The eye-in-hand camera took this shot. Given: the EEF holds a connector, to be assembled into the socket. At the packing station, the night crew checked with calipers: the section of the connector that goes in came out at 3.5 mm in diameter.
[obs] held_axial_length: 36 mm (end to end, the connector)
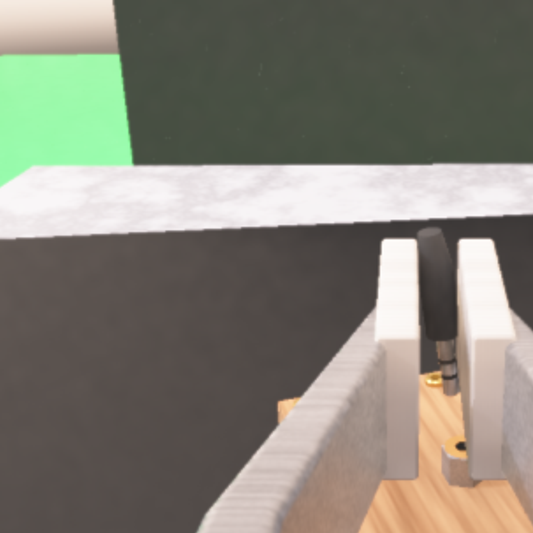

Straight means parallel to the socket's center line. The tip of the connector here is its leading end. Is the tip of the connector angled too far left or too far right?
Too far right

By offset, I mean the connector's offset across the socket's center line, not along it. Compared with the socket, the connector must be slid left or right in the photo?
Right

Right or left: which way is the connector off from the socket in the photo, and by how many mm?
Left, 2 mm

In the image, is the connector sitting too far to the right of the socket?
No

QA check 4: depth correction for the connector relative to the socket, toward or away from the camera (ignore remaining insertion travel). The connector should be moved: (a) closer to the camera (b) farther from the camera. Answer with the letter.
b
